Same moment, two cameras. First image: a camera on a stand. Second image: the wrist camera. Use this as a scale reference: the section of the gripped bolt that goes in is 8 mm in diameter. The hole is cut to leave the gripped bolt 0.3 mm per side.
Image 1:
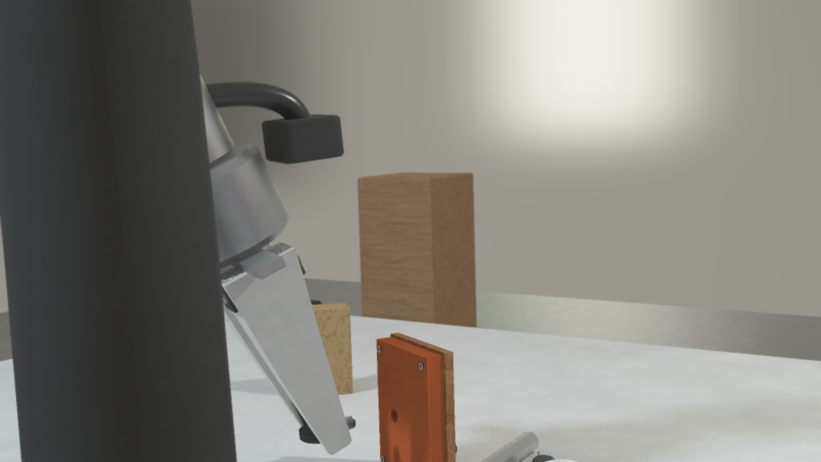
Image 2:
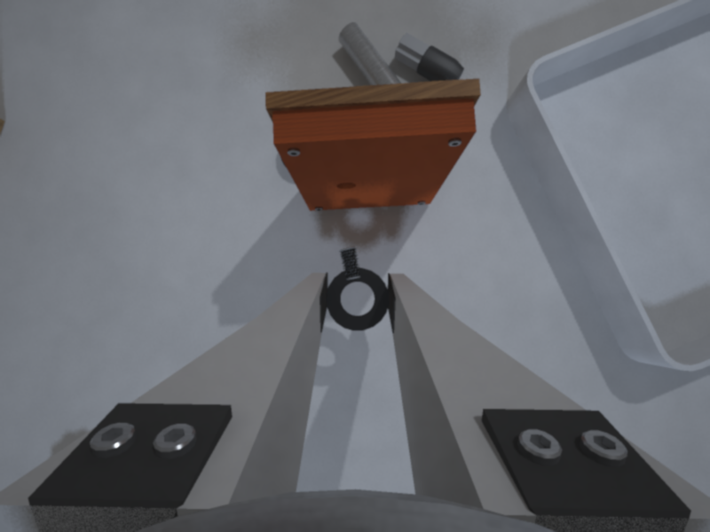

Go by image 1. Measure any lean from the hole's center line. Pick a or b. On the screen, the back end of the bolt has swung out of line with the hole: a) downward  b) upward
a
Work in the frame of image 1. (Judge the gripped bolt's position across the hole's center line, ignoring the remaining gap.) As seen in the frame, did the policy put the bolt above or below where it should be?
Above
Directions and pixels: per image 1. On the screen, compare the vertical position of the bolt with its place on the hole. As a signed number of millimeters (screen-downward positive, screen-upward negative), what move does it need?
+1 mm
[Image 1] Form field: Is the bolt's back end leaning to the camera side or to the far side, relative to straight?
The back end leans 6° to the camera side.
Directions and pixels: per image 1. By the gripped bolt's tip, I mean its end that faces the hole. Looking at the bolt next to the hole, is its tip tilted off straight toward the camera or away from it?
Its tip is tilted off away from the camera.
